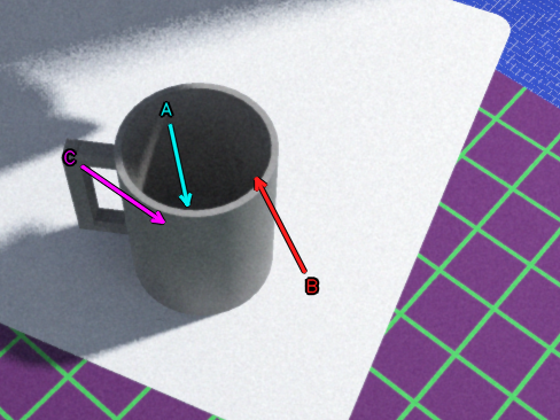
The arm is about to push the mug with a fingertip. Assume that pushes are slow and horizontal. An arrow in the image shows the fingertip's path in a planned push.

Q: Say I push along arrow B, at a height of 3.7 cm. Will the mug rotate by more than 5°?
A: Yes

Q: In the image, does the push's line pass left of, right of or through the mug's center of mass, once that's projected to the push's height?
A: Right of it
